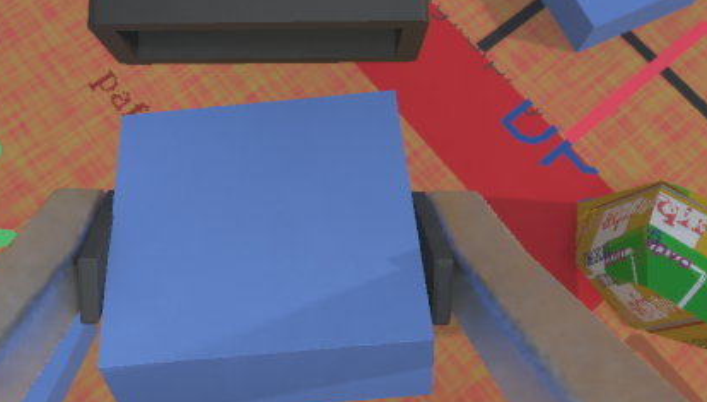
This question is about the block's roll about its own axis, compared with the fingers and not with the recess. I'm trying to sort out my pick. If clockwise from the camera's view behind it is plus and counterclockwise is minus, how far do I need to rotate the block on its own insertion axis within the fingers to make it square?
6°

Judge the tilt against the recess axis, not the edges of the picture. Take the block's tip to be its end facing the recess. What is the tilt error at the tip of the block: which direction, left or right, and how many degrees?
Left, 2°

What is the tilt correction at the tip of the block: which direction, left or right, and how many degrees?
Right, 2°

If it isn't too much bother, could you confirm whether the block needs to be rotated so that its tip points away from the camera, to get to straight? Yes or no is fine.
No

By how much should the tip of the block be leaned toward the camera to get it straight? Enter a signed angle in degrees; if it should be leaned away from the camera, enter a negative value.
28°

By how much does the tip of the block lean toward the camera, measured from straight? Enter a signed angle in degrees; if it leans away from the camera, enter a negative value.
-28°

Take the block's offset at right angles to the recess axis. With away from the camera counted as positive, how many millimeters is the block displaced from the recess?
6.1 mm

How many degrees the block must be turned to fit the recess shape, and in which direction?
2° clockwise

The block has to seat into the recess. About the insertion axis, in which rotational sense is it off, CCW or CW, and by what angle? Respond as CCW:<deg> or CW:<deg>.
CCW:2

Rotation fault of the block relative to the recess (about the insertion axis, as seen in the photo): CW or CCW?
CCW
